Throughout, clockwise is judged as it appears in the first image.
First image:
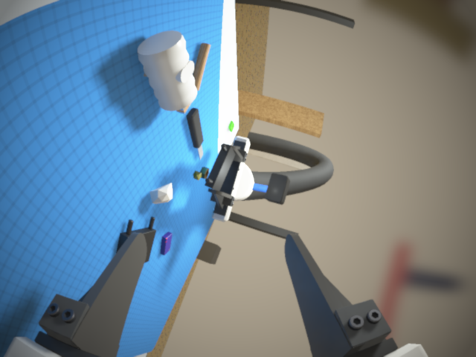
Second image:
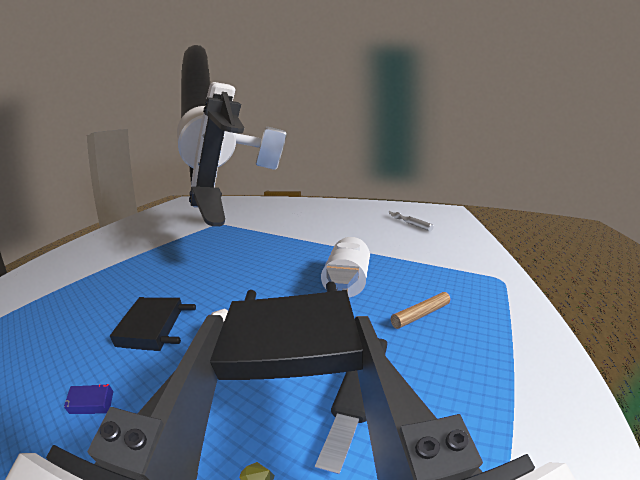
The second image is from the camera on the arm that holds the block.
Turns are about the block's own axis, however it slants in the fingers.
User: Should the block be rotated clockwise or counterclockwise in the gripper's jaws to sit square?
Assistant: counterclockwise
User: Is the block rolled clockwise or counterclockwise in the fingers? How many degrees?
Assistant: clockwise, 7°
